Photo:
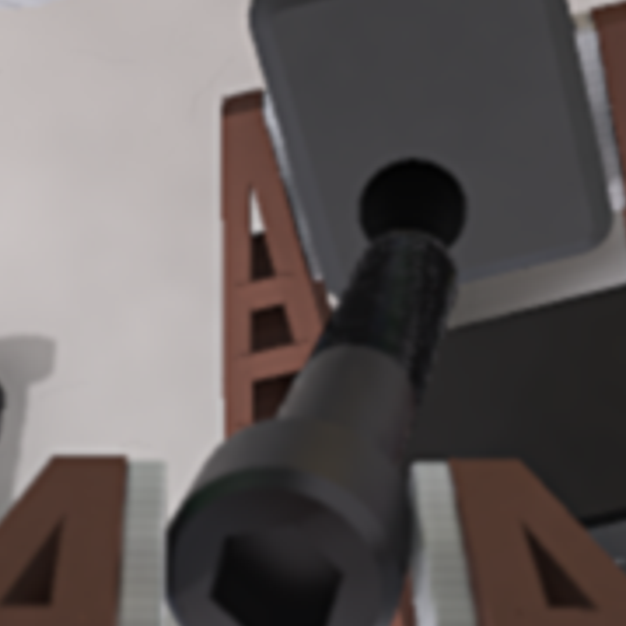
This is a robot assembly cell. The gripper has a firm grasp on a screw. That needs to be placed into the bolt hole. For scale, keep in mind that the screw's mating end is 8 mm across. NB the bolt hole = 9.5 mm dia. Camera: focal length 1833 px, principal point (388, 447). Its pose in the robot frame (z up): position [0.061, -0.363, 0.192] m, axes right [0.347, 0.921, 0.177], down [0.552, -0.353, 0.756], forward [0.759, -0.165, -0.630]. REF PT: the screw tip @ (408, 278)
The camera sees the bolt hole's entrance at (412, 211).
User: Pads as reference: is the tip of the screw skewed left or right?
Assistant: right

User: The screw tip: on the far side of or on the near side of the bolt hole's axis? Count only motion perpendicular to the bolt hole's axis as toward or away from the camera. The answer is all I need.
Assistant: near side

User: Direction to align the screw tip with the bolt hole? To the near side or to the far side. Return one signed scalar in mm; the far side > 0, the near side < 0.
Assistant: 2

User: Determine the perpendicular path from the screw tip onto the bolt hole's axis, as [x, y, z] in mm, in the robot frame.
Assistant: [2.1, 0.0, 1.0]

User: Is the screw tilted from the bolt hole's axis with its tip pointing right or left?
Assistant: right

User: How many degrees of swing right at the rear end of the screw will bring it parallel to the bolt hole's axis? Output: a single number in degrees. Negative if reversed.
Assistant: 9

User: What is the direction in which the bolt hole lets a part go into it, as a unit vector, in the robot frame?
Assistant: [0.42, 0.00, -0.91]

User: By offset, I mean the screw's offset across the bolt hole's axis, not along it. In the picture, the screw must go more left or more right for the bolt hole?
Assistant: More right

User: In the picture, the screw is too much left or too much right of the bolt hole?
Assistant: Too much left

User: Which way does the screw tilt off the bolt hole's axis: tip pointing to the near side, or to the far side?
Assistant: far side

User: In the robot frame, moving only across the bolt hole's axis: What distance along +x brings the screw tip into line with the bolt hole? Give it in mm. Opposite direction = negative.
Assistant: 2
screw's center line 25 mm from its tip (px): (355, 399)
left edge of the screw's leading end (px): (357, 280)
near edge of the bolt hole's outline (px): (409, 158)
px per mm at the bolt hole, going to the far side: 11.0
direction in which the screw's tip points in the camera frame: [0.14, -0.39, 0.91]

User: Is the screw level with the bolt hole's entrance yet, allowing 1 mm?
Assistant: no
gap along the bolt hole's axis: 21 mm
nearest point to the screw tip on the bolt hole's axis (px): (420, 304)
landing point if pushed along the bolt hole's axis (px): (402, 187)
